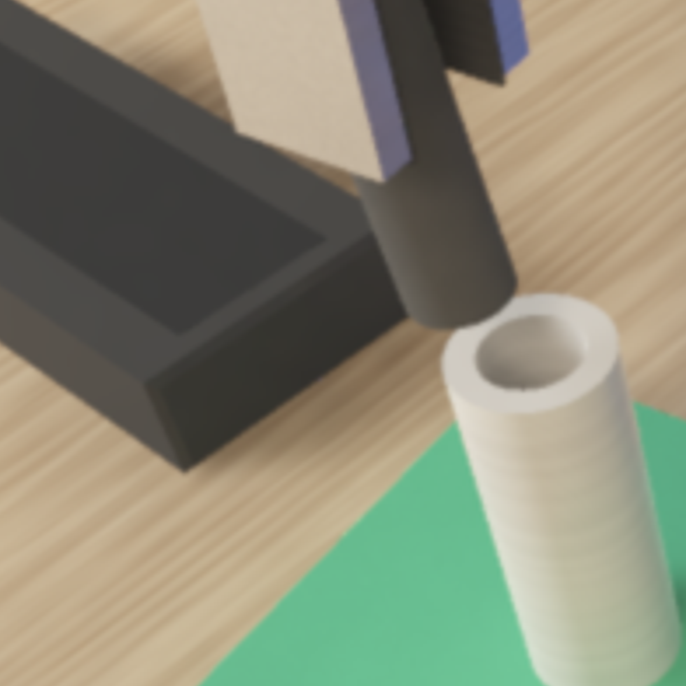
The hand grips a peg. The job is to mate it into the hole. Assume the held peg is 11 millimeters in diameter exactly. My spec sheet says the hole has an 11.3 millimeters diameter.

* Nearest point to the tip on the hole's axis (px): [509, 271]
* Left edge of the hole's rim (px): [475, 365]
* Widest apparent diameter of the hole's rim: 114 px
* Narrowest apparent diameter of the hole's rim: 74 px
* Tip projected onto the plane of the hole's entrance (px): [484, 372]
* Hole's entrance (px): [530, 352]
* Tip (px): [461, 291]
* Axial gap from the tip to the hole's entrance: 1.06 cm
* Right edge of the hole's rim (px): [586, 338]
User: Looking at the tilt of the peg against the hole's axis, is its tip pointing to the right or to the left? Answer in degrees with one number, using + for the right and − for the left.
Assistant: 4
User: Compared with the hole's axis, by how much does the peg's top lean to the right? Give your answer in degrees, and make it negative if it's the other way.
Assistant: -4
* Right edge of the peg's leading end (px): [517, 275]
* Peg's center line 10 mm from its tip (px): [431, 210]
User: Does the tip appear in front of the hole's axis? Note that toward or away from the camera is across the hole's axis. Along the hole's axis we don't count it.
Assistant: Yes
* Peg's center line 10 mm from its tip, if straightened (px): [437, 208]
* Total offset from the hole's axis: 0.51 cm
